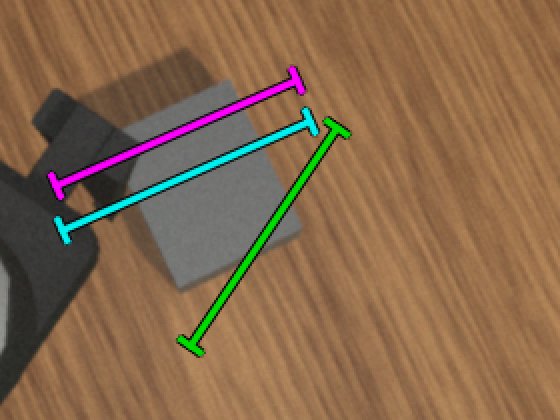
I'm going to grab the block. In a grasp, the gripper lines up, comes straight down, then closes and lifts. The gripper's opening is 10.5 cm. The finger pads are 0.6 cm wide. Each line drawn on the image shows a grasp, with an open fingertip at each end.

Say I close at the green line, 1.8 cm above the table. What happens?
It slips out as the fingers close.
